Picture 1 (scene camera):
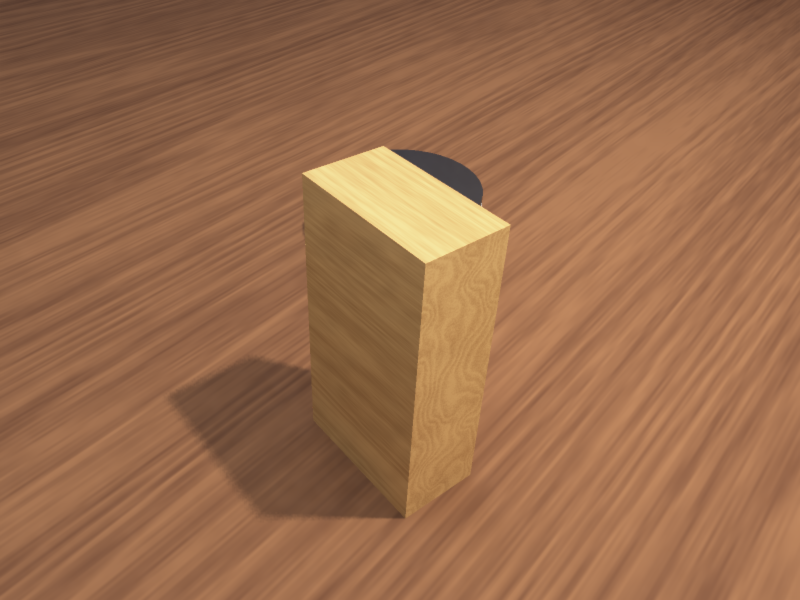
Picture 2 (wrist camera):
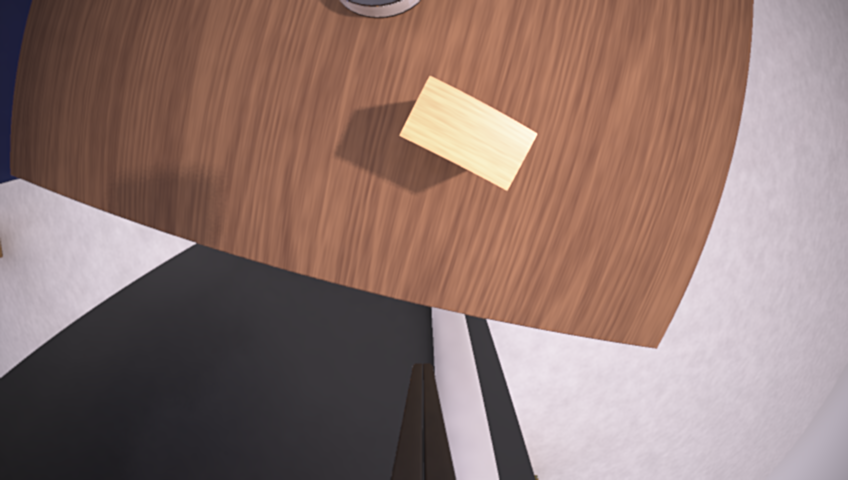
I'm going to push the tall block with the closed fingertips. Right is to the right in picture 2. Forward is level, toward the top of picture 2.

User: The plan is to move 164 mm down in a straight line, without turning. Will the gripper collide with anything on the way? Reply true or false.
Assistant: false
